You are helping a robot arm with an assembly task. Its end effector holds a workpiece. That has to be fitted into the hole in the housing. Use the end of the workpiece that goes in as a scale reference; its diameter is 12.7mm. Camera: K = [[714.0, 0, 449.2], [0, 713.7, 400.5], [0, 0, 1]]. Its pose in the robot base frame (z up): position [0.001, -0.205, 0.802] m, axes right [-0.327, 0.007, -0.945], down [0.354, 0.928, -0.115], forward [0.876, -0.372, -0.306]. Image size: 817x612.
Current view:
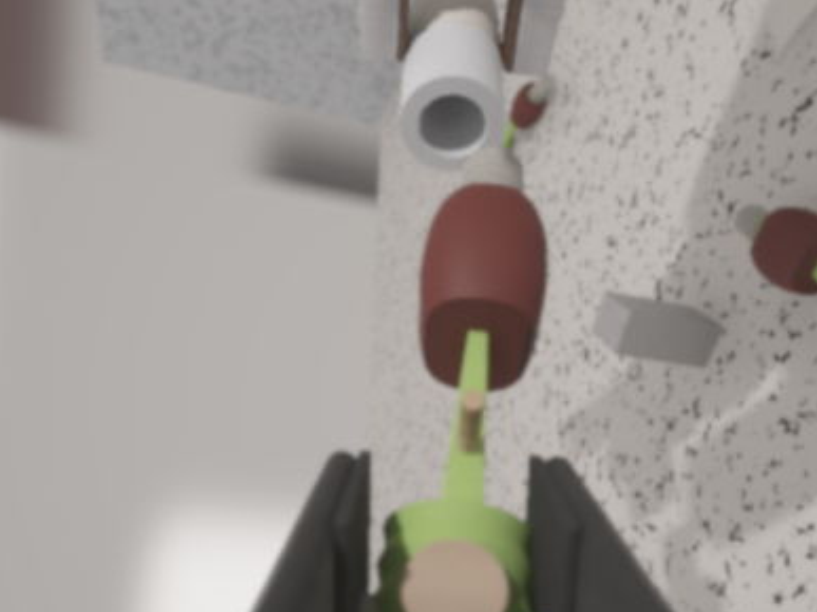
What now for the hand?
Tilt the workpiece's rear end 5° right, pivoting on its tip. Move the workpiece 8.2 mm left and 4.2 mm toward the camera. Then slide it straight in.
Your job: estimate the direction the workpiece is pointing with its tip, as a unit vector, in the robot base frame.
[0.22, -0.96, -0.18]
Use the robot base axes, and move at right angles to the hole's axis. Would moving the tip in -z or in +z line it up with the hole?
+z
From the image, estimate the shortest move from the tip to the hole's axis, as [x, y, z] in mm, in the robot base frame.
[-0.8, -1.1, 9.1]
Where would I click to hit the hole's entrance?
(452, 126)
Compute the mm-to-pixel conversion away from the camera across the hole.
4.3
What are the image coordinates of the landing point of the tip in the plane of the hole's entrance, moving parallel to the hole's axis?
(491, 143)
